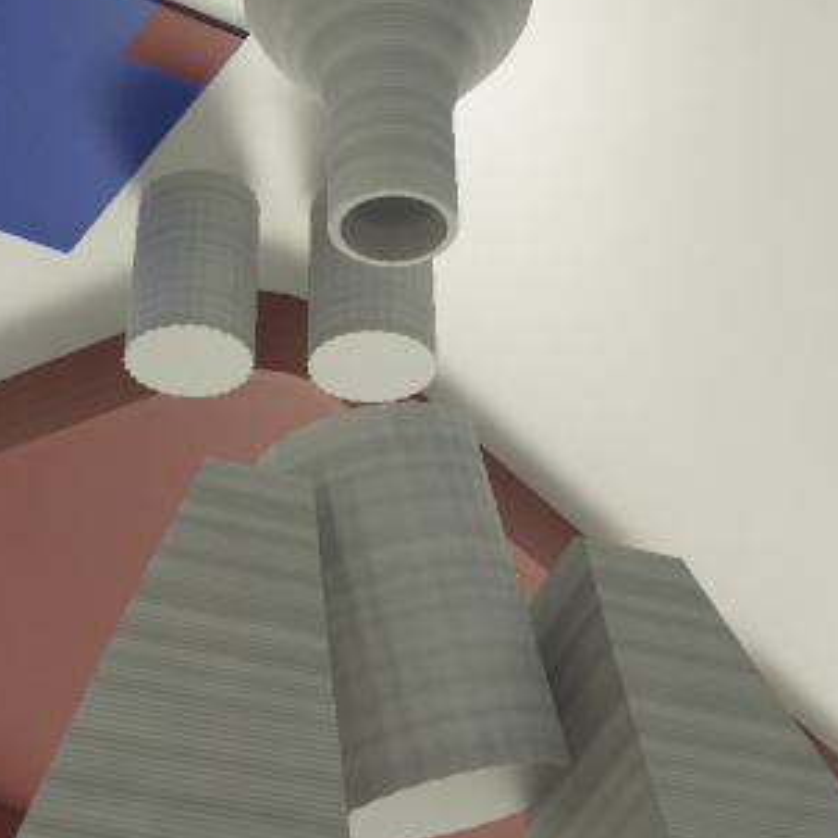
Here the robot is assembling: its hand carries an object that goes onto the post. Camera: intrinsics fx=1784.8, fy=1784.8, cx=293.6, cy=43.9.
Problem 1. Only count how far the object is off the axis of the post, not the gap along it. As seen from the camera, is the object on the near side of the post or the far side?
near
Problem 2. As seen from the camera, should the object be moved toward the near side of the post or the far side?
far
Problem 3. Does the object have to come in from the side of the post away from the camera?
No
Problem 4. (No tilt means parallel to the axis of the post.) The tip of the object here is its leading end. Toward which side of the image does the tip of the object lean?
Left
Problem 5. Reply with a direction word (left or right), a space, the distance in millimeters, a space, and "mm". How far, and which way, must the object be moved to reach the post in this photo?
right 2.6 mm
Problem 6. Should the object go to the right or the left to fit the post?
It should go to the right.
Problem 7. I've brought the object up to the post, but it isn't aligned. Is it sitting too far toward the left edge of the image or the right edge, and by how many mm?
The left edge, 2.6 mm
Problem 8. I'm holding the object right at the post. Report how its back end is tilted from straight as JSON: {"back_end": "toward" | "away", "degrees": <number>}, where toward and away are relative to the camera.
{"back_end": "away", "degrees": 7.9}
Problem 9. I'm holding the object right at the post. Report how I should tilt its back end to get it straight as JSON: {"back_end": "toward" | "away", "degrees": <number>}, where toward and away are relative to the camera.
{"back_end": "toward", "degrees": 7.9}
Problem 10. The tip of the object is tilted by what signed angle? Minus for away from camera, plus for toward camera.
+7.9°
